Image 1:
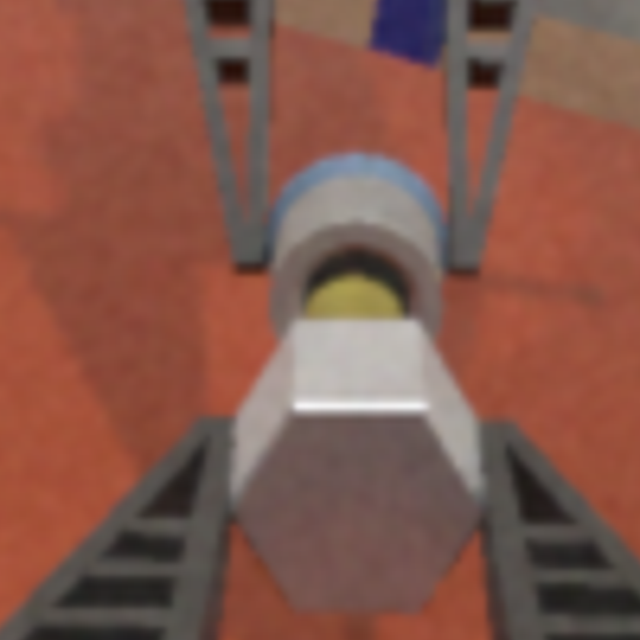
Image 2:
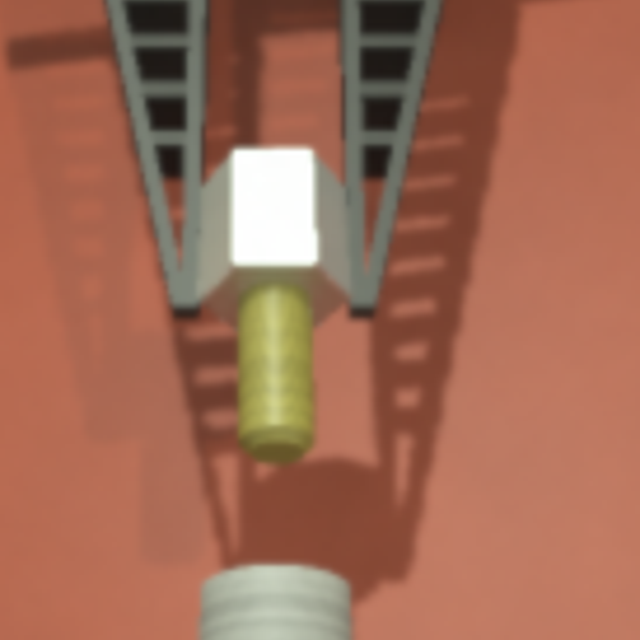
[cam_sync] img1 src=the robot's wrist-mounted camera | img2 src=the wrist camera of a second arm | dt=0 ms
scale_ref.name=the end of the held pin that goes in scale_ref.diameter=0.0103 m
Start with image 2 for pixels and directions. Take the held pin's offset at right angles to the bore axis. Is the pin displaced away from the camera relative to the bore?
No

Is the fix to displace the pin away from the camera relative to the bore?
Yes
